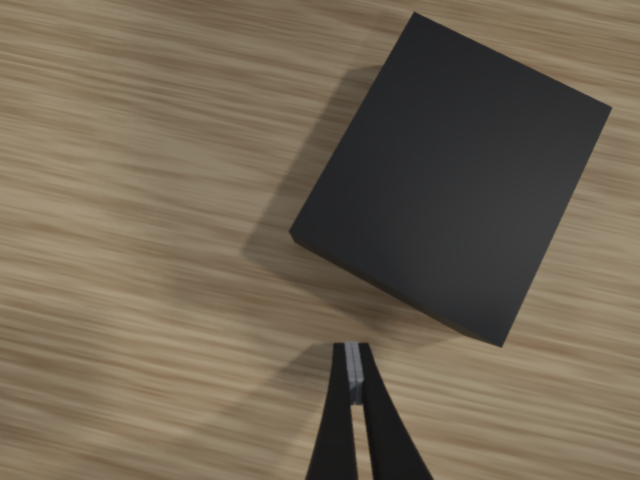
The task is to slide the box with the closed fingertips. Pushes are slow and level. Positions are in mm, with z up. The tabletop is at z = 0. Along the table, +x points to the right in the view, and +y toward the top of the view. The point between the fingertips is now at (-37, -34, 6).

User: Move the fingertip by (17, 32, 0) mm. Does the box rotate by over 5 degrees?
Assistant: No

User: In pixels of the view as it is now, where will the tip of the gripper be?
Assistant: (399, 254)

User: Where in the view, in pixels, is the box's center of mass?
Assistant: (440, 180)

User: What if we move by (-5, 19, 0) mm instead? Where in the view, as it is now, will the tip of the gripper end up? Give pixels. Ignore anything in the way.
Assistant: (335, 292)

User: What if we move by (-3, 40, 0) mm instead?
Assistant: (339, 230)

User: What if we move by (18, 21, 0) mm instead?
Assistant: (404, 288)
